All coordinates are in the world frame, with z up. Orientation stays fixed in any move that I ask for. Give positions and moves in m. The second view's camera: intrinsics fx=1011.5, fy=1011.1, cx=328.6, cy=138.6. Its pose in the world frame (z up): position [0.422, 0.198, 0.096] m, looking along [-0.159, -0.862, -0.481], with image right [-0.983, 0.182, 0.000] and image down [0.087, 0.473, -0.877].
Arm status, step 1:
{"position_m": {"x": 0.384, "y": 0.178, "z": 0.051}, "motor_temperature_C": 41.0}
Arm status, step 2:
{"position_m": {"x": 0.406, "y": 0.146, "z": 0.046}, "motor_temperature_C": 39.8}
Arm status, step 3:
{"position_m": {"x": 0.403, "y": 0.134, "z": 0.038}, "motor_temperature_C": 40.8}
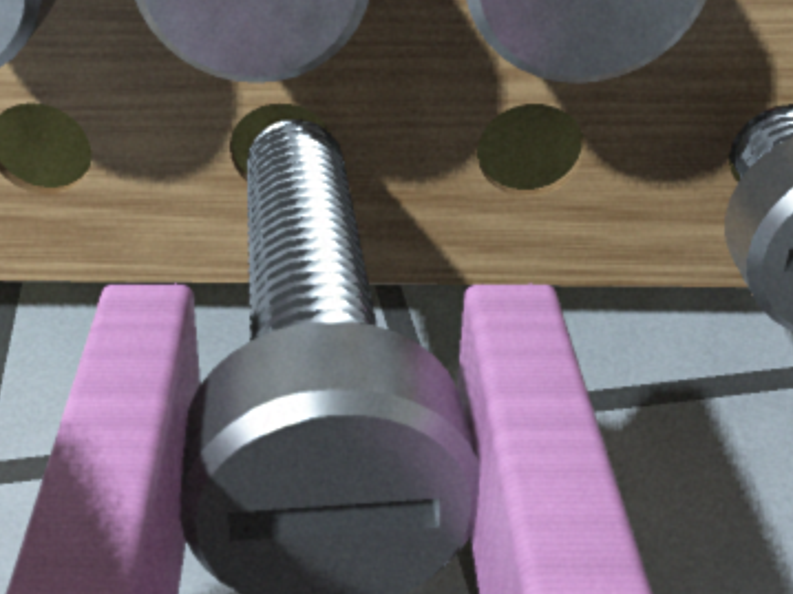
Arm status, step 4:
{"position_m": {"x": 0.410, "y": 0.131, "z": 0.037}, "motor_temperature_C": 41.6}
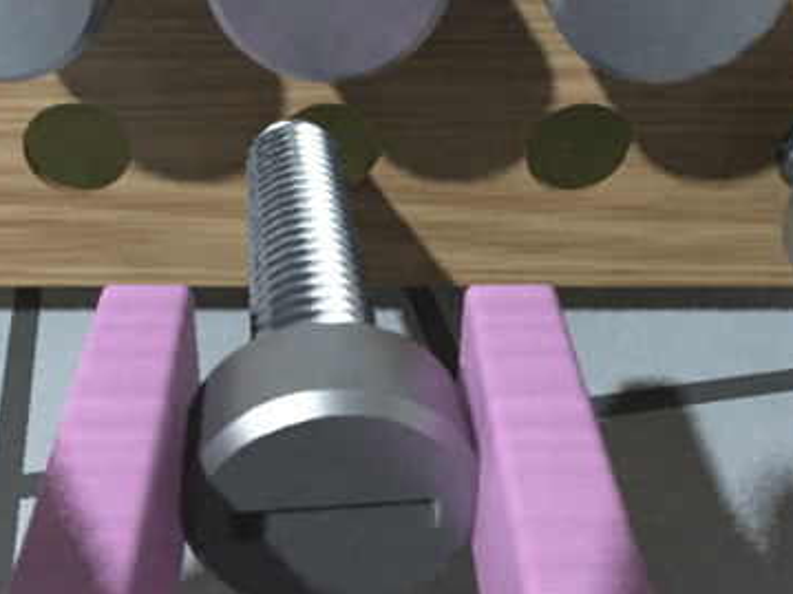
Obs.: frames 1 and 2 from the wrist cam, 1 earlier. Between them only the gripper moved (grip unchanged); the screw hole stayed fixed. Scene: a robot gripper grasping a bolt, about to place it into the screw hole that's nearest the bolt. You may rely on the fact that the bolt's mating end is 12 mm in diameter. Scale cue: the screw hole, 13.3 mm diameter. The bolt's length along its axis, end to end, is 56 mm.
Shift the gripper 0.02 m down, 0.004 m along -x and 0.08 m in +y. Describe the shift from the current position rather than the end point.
{"x": -0.004, "y": 0.080, "z": -0.020}
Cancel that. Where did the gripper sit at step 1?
{"x": 0.384, "y": 0.178, "z": 0.051}
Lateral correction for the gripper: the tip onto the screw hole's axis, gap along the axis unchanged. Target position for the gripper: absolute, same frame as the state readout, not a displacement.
{"x": 0.406, "y": 0.132, "z": 0.037}
